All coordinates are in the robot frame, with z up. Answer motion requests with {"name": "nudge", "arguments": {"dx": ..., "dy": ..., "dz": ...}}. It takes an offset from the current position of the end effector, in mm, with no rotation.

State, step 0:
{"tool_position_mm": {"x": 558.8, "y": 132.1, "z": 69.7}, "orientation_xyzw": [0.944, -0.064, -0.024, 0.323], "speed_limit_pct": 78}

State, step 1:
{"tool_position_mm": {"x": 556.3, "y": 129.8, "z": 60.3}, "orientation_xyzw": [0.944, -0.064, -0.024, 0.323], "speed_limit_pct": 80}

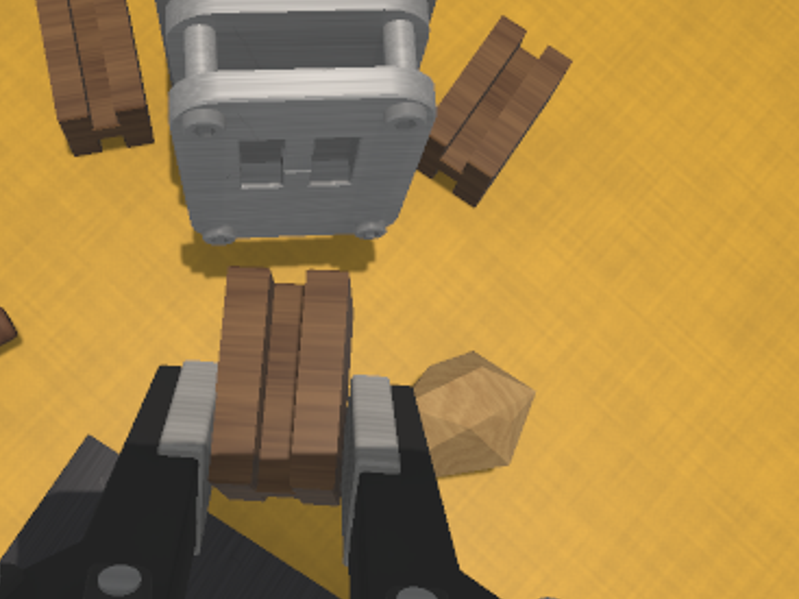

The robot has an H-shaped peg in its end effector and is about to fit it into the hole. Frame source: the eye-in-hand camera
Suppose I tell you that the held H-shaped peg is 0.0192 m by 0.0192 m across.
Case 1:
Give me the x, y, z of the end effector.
{"x": 556.3, "y": 129.8, "z": 60.3}
